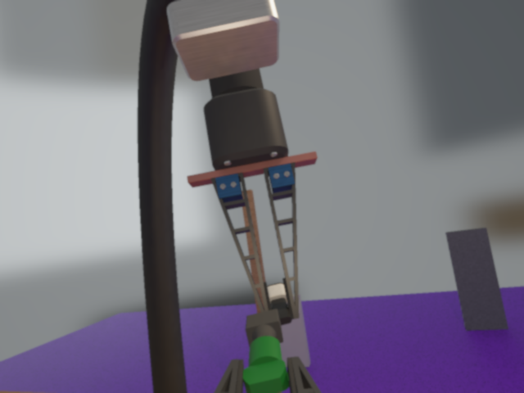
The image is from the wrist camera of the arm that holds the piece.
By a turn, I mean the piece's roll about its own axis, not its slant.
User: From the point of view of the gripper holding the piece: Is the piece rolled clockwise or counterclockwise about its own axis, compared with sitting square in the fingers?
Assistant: counterclockwise
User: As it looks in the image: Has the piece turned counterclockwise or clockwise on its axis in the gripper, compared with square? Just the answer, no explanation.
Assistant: counterclockwise
